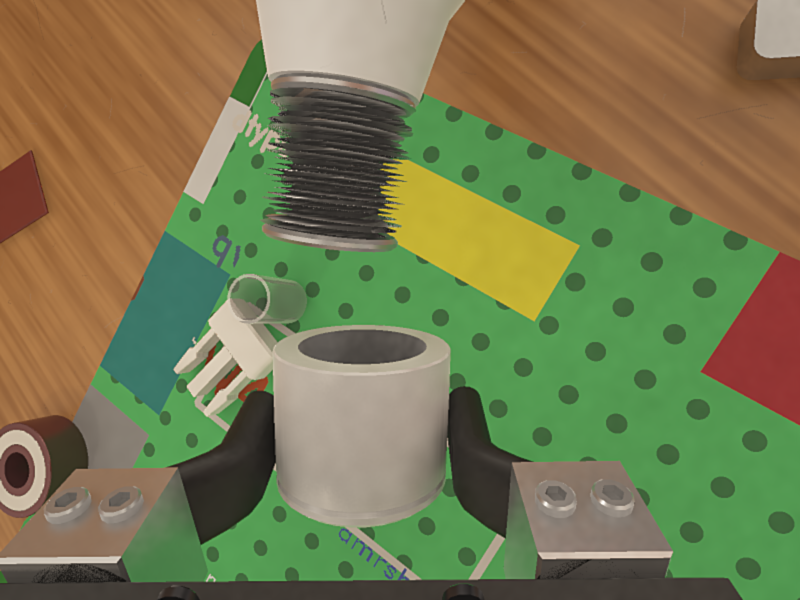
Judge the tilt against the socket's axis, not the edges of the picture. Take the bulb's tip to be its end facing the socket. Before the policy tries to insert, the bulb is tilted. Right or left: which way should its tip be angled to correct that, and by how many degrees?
Right, 6 degrees
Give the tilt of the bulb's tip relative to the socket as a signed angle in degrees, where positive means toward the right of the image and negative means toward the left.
-6°
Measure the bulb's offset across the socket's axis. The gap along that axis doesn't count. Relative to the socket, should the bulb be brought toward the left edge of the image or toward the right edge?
It should be brought toward the right edge.
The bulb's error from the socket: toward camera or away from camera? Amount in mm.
Toward camera, 8.7 mm.
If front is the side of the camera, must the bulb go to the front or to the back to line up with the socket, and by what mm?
To the back, 8.7 mm.
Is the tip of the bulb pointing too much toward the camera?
No
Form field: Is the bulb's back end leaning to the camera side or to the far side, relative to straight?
The back end leans 4° to the camera side.
